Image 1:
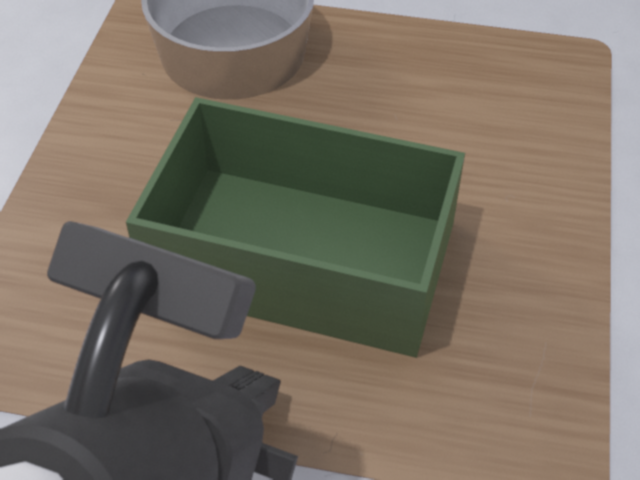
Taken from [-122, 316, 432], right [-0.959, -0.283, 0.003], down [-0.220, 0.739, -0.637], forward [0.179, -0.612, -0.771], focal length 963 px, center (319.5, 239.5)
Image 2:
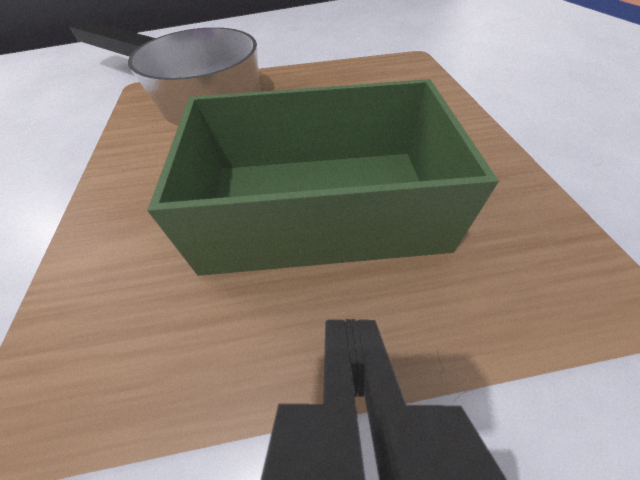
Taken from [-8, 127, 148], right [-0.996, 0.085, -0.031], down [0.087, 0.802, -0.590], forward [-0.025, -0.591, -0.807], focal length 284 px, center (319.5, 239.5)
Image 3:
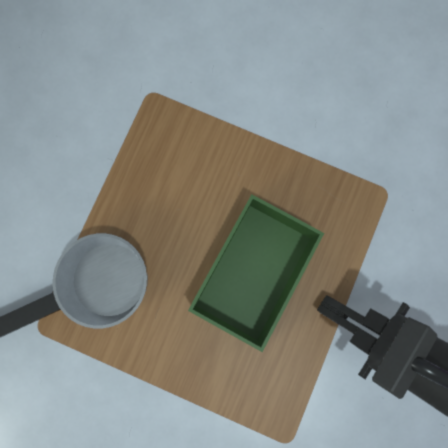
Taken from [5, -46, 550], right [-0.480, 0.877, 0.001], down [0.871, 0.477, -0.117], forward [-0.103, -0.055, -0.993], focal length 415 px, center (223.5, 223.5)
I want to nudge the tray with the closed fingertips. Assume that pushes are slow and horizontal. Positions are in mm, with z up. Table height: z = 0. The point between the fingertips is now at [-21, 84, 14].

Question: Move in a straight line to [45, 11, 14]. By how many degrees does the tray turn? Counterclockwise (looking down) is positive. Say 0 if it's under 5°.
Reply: -18
